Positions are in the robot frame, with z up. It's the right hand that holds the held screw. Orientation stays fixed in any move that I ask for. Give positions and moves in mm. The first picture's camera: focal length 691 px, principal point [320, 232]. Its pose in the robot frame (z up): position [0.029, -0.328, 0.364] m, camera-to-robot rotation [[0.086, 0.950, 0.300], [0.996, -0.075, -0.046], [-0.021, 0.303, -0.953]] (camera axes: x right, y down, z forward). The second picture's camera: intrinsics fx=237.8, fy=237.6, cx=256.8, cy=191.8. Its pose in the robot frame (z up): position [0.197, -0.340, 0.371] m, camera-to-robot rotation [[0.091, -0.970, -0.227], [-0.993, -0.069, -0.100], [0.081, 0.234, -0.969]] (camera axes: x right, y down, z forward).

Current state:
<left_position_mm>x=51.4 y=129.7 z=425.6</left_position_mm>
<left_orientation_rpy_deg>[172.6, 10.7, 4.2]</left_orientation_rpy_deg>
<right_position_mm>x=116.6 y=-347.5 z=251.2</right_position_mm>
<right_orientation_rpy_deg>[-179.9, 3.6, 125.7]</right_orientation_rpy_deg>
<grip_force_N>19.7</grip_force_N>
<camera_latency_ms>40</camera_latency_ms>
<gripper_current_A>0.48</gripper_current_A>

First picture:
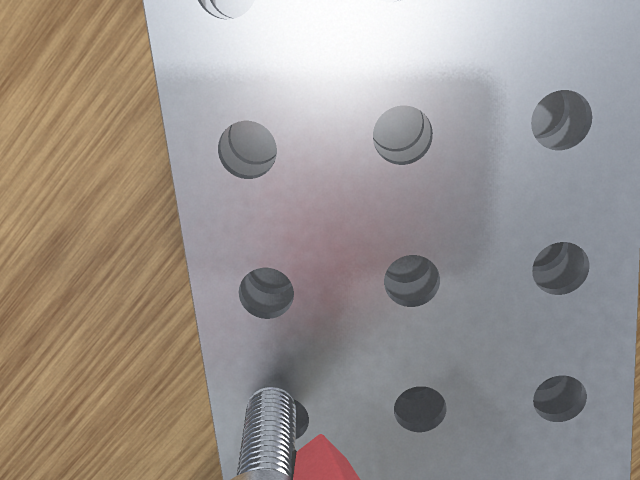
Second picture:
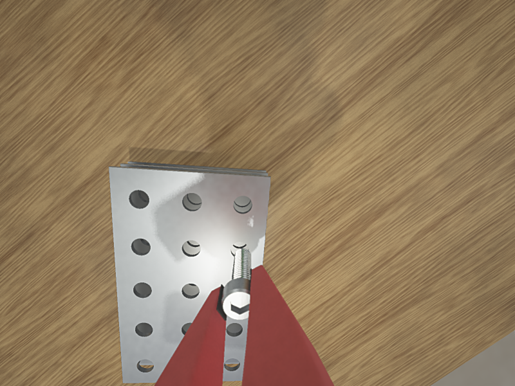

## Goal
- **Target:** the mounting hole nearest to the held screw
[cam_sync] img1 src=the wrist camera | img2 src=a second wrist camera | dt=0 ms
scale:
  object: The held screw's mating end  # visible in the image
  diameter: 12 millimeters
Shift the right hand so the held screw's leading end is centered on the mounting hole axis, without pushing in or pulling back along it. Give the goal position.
x=120.2 y=-345.1 z=251.2
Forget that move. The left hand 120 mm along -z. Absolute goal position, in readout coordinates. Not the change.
x=51.4 y=129.7 z=305.6
